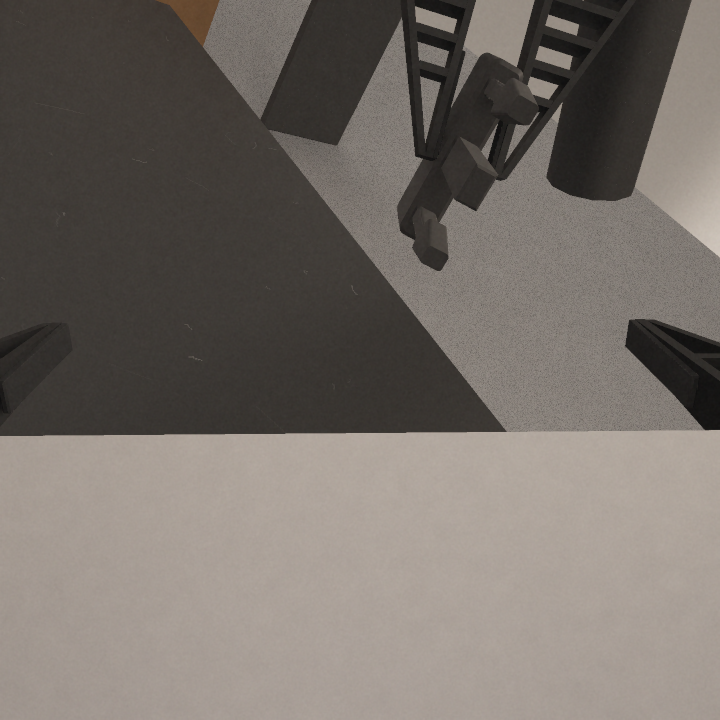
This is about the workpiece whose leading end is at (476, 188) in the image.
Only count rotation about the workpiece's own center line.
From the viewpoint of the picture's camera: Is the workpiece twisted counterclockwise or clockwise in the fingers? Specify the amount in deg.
12° clockwise
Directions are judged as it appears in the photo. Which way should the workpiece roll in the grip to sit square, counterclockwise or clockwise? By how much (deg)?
12° counterclockwise
